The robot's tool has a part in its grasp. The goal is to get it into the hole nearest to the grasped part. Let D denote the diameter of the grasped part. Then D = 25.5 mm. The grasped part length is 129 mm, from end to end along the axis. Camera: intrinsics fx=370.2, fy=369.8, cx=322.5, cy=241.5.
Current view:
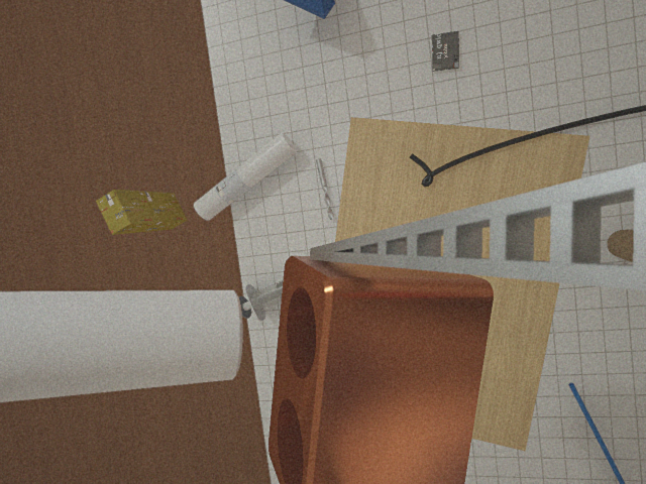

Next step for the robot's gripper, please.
It's lined up and straight, so push it straight in.
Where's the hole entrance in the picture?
[299, 331]
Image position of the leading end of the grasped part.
[235, 333]
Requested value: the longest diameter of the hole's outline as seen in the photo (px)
91
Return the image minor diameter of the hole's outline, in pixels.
29
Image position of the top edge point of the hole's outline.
[298, 287]
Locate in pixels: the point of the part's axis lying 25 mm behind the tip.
[141, 338]
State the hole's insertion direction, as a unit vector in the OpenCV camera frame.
[0.92, 0.05, 0.38]
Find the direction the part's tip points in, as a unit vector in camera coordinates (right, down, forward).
[0.92, 0.05, 0.39]
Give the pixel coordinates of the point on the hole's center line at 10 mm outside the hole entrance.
[269, 332]
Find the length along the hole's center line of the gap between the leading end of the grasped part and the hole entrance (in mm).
20.3
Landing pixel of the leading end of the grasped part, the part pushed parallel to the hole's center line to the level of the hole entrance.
[300, 330]
